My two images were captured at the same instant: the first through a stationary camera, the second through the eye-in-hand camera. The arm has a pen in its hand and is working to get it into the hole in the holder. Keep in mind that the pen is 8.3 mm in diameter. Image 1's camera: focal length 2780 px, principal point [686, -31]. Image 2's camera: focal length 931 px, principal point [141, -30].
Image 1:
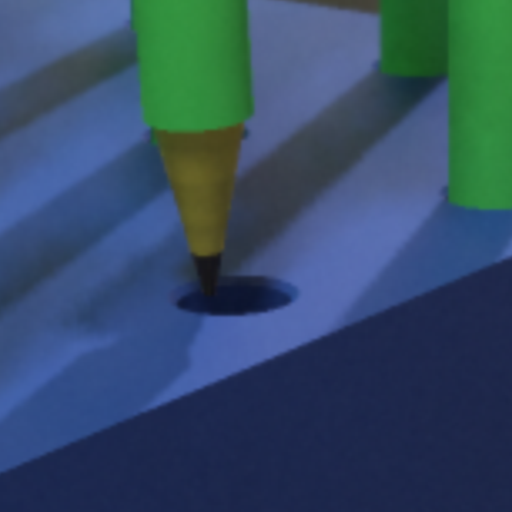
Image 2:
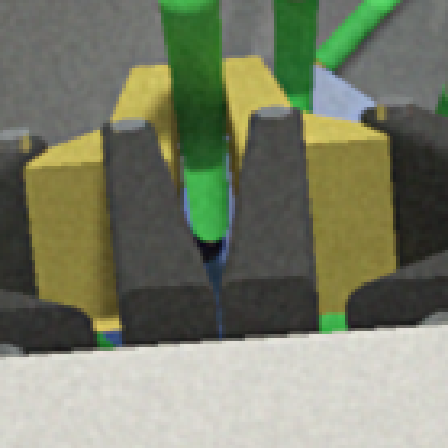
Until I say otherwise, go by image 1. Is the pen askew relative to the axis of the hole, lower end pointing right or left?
Right

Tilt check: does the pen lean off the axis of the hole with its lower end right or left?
Right

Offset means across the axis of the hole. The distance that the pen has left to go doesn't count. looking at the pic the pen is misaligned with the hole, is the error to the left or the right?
to the left

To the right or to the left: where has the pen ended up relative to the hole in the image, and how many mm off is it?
To the left, 1.8 mm
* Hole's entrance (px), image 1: [234, 295]
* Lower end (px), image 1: [209, 294]
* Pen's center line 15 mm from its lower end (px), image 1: [197, 106]
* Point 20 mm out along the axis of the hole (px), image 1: [229, 41]
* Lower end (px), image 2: [212, 241]
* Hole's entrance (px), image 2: [204, 242]
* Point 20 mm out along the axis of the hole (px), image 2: [197, 217]
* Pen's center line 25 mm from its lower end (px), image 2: [208, 205]
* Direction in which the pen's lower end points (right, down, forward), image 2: [0.09, 0.54, 0.83]
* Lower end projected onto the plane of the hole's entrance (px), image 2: [212, 242]
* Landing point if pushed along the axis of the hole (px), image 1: [209, 296]
